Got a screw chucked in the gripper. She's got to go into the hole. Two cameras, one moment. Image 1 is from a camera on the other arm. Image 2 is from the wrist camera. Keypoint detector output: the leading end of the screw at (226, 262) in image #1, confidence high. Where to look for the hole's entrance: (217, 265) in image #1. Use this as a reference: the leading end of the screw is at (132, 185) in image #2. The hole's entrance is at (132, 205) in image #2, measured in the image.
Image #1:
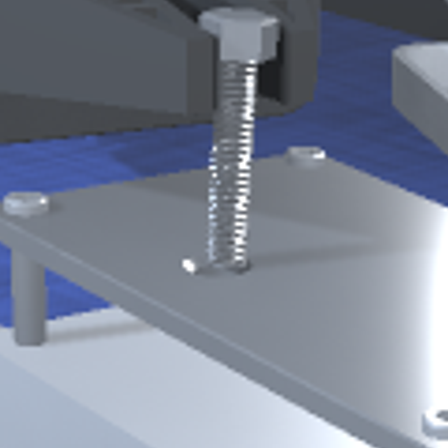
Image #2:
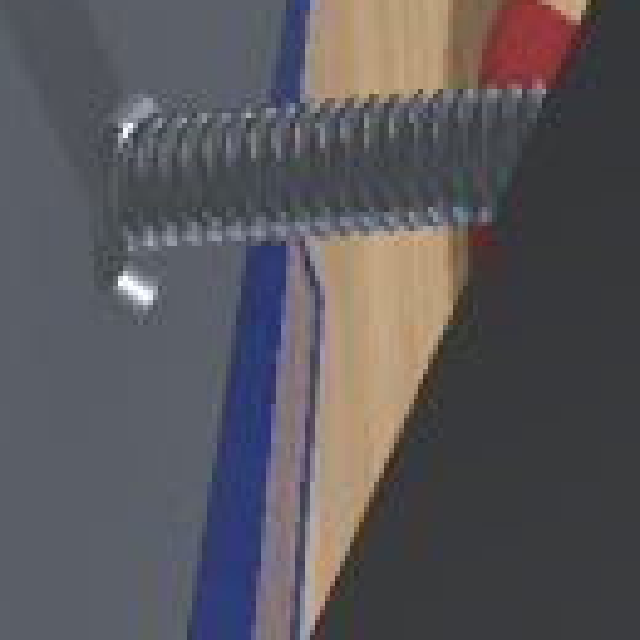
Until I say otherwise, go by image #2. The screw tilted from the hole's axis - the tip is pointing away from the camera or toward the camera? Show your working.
Tip at (132, 185)
10 mm back along its center line: (350, 165)
If it were straight, that would be at (354, 171)
The difference has a component of 3.7 px toward the camera
At about 6.48 px/mm, that's 3.7 / 6.48 = 0.6 mm
Its rear end leans asin(0.6 / 10) = 3° that way, so its tip points away from the camera
Answer: Away
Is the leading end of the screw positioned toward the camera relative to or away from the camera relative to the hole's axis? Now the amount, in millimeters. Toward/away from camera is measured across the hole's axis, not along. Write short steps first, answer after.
Image #2: tip at (132, 185), hole at (132, 205)
Image #1: tip at (226, 262), hole at (217, 265)
Let g be the gap along the axis, d the offset away from image #2's camera, and s the offset downward in image #2
s ≈ -0.8 mm
In image #2 it looks 0.0 mm out along the axis: 0.93 g + 0.36 d = 0.0
In image #1 it looks 0.4 mm out along the axis: 0.94 g - 0.28 d + 0.17 s = 0.4
Solving: g = 0.3 mm, d = -0.8 mm
Answer: 0.8 mm toward
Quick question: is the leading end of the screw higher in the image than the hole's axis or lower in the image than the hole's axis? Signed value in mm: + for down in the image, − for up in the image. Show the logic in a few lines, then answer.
Tip at (132, 185), hole at (132, 205)
Gap along the axis ≈ 0.3 mm
Pushed straight in, it lands at (125, 186)
Its miss has a component of 19.8 px up in the image
Scale that way ≈ 23.64 px/mm
Offset = 19.8 / 23.64 = 0.8 mm
Answer: -0.8
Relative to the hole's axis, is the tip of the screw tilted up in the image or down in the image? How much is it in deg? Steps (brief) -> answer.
Tip at (132, 185)
10 mm back along its center line: (350, 165)
If it were straight, that would be at (354, 171)
The difference has a component of 6.0 px up in the image
At about 23.83 px/mm, that's 6.0 / 23.83 = 0.3 mm
Its rear end leans asin(0.3 / 10) = 2° that way, so its tip points down in the image
Answer: 2° down
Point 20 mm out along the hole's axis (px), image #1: (217, 131)
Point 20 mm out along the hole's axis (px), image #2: (576, 177)
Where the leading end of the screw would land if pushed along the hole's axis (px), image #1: (226, 264)
